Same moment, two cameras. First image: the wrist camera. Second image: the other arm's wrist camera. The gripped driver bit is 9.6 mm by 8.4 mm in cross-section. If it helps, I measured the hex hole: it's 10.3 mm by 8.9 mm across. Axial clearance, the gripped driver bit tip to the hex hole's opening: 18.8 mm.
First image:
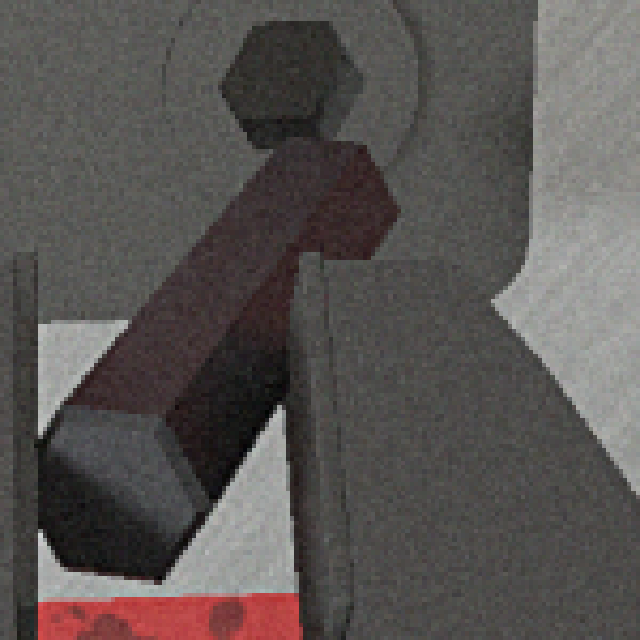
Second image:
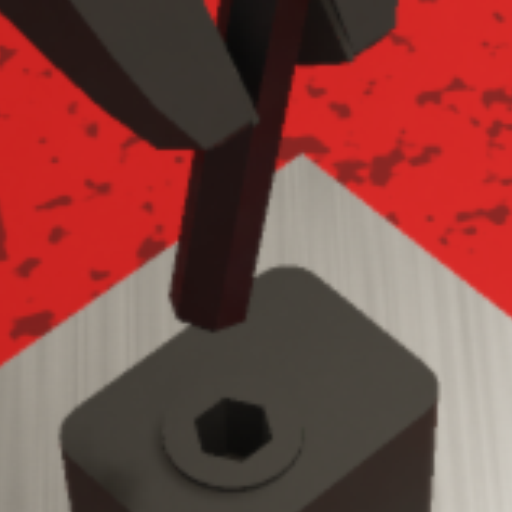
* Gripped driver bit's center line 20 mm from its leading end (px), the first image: (243, 314)
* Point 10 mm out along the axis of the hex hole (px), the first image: (309, 113)
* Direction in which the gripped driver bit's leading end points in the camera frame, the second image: [-0.19, 0.74, 0.64]
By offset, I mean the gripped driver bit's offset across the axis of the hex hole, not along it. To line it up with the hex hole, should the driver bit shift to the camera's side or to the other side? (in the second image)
the camera's side
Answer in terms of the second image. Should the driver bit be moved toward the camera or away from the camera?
toward the camera
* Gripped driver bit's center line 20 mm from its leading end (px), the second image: (233, 162)
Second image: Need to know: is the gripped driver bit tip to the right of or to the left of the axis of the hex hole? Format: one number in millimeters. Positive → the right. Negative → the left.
-2.4
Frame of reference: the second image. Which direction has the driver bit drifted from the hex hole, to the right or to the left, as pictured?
It has drifted to the left.
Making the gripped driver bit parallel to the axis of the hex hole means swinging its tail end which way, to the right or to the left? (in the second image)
Left
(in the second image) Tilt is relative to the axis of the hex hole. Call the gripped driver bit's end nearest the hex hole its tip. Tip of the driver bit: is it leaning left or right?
Left.
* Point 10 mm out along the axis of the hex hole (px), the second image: (230, 378)
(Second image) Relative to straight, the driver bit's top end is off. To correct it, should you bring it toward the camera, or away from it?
toward
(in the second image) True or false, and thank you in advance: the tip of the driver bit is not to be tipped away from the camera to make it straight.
False
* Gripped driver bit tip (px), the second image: (206, 312)
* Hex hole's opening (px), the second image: (233, 429)
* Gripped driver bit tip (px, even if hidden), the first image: (325, 201)
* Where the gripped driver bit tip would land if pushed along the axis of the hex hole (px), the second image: (212, 411)
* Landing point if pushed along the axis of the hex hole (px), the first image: (291, 141)
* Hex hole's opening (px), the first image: (292, 86)
